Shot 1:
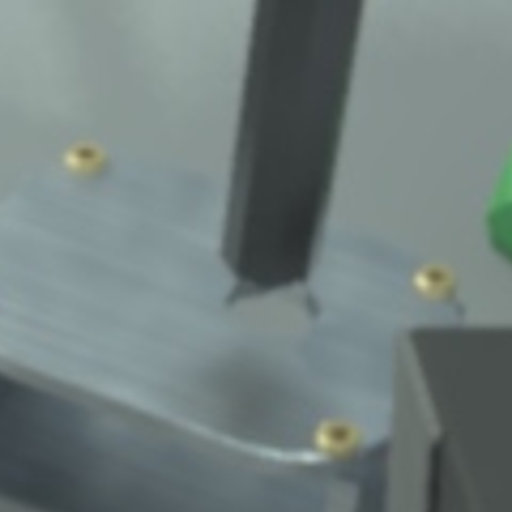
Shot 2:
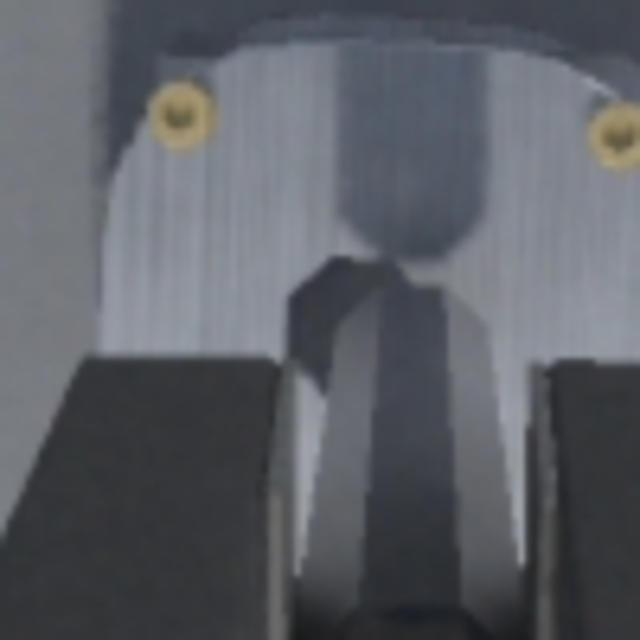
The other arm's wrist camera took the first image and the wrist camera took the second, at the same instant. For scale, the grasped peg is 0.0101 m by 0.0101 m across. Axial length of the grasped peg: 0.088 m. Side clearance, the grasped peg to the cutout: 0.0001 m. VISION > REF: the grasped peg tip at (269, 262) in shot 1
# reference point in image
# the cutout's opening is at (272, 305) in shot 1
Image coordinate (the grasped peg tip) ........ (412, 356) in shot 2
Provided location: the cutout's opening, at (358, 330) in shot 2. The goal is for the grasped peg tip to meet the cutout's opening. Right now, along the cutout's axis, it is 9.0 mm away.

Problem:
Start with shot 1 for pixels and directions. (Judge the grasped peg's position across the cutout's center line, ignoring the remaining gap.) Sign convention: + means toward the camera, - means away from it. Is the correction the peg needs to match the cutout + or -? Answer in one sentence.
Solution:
The correction is -.
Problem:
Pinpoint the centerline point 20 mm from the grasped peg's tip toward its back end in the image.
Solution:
(292, 112)
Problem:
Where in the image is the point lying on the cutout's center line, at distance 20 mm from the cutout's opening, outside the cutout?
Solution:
(295, 163)
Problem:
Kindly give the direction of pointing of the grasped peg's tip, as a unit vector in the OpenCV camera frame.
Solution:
[-0.06, 0.75, 0.65]
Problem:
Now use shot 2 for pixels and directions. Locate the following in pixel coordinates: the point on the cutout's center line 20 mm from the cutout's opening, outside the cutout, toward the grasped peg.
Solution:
(352, 381)
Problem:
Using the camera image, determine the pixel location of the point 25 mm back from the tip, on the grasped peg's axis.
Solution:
(412, 427)
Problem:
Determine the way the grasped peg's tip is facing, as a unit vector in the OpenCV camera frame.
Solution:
[0.03, -0.17, 0.98]
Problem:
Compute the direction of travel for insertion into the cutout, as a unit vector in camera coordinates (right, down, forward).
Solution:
[0.03, -0.17, 0.98]
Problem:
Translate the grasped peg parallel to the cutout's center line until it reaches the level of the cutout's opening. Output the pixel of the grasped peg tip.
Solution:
(413, 334)
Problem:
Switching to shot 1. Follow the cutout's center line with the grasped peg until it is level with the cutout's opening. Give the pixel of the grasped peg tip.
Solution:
(259, 324)
